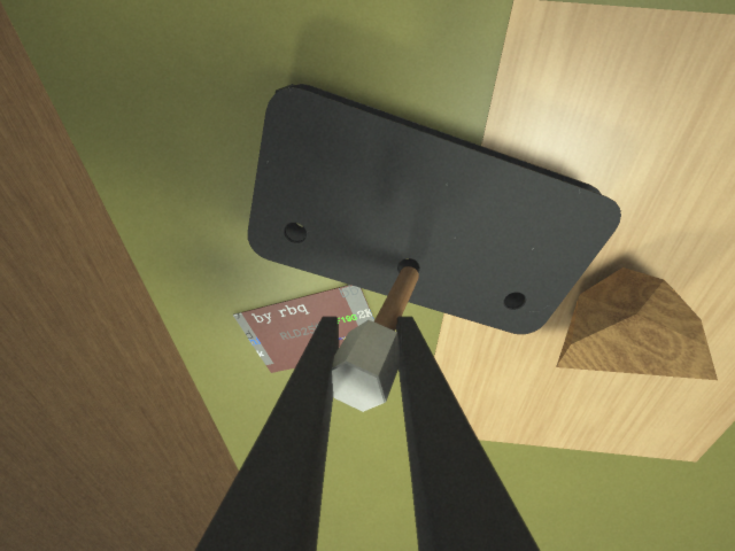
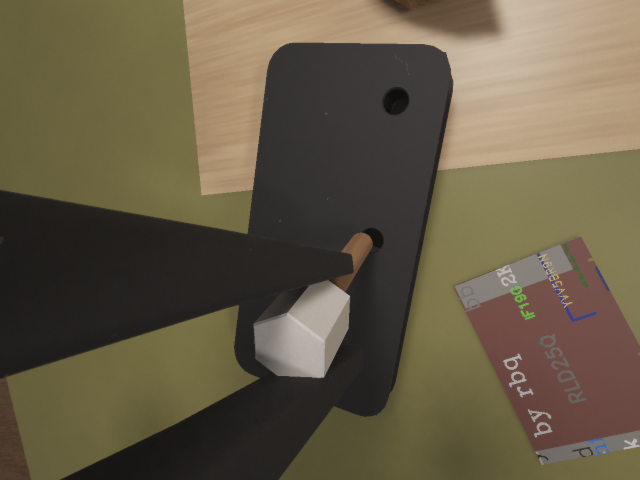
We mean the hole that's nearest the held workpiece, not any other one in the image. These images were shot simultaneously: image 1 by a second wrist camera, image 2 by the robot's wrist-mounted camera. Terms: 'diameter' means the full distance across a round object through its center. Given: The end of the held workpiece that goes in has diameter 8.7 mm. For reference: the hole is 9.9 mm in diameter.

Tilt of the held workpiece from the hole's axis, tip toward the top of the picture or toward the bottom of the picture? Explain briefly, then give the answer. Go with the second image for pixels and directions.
Tip at x=361, y=243
50 mm back along its center line: x=317, y=307
If it were straight, that would be at x=311, y=261
The difference has a component of 45.6 px toward the bottom of the picture
At about 3.62 px/mm, that's 45.6 / 3.62 = 12.6 mm
Its tail end leans asin(12.6 / 50) = 15° that way, so its tip points toward the top of the picture
=> Up
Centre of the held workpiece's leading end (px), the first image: x=409, y=274
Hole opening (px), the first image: x=408, y=268
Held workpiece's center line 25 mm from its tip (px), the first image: x=394, y=305
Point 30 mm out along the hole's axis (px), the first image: x=410, y=305
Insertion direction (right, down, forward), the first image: [0.07, -0.53, 0.85]
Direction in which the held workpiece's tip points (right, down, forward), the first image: [0.33, -0.49, 0.81]
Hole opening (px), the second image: x=371, y=240
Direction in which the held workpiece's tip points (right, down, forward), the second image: [0.34, -0.35, 0.87]
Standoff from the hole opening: 8.7 mm
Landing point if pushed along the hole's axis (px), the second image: x=367, y=240
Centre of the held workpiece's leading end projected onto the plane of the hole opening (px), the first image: x=408, y=265

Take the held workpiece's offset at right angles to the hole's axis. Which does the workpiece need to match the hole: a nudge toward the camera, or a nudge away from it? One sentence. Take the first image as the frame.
It needs a nudge away from the camera.
